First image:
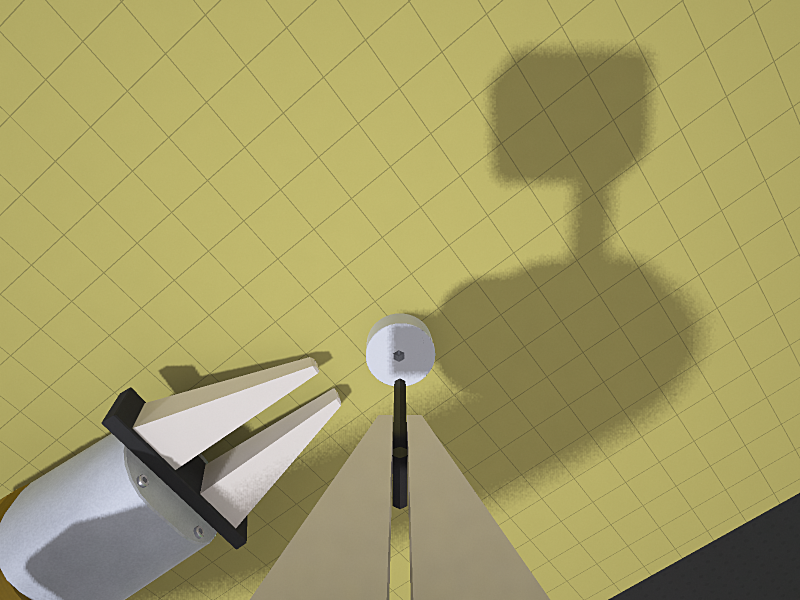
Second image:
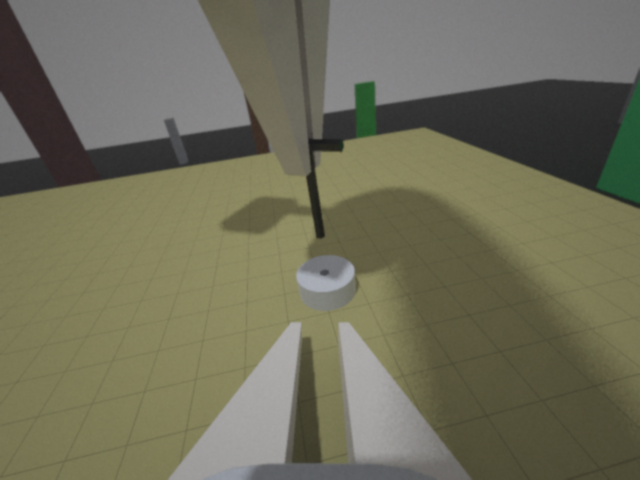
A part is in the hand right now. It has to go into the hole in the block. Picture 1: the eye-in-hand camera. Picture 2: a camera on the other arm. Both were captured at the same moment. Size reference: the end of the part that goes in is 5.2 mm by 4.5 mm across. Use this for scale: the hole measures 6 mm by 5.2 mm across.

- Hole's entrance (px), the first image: [398, 356]
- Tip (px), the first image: [400, 383]
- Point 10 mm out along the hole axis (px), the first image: [399, 366]
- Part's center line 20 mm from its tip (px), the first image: [400, 411]
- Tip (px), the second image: [320, 236]
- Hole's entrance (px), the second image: [324, 272]
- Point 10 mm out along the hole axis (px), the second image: [322, 257]
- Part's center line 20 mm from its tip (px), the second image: [314, 200]
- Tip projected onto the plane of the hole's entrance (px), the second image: [325, 273]
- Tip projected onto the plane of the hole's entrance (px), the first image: [397, 357]
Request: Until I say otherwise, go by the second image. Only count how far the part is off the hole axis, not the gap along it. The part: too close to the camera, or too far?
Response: Too close
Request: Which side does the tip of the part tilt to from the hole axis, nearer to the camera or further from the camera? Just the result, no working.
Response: Further
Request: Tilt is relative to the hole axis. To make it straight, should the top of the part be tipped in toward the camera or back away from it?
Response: It should be tipped 2 degrees back away from the camera.
